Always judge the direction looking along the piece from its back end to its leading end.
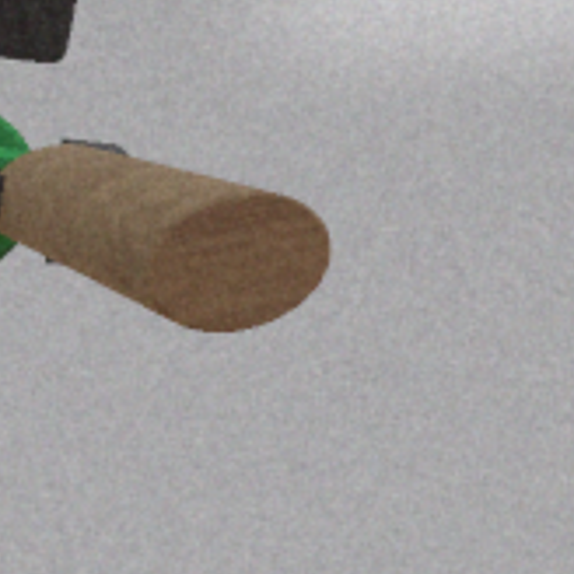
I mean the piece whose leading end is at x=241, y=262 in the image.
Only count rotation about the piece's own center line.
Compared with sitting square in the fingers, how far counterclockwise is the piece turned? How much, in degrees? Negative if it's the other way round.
-19
